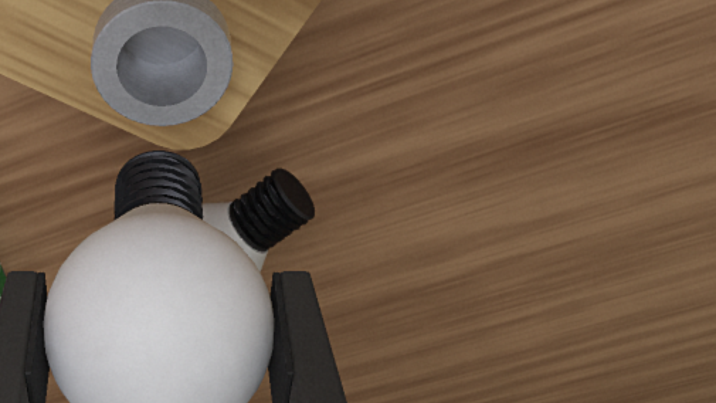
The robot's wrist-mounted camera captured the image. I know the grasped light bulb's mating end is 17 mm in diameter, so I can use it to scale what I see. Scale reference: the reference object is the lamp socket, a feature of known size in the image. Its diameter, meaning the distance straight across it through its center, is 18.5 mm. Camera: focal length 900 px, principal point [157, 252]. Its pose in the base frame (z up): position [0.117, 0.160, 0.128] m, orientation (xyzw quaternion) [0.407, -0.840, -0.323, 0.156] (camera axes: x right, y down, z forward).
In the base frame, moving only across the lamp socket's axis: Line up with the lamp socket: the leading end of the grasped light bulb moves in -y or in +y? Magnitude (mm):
-y, 9 mm

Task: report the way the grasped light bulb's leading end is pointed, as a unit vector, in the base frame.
[-0.01, 0.01, -1.00]

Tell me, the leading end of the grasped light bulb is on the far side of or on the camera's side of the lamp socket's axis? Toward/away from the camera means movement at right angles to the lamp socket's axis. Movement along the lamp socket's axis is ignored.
far side

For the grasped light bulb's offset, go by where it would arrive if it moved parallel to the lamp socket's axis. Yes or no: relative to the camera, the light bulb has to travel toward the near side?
Yes

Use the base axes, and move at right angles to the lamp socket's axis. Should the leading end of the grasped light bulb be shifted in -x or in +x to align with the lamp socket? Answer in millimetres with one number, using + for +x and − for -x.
10

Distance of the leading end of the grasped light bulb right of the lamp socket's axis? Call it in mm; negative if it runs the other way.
-1

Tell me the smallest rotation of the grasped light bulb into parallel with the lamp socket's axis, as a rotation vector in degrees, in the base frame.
[-1, -1, 0]

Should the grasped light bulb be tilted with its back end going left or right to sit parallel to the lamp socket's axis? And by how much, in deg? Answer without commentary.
0°

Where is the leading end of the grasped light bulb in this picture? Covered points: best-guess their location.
[158, 183]

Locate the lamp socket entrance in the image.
[161, 67]

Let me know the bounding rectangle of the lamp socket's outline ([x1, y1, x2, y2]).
[116, 26, 206, 106]

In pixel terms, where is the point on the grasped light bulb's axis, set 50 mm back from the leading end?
[159, 380]

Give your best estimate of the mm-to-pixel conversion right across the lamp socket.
4.9

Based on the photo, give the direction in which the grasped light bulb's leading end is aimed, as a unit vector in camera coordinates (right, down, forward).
[0.00, -0.66, 0.75]

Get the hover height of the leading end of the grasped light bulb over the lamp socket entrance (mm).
22 mm

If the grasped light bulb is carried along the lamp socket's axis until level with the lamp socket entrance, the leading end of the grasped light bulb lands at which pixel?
[158, 120]
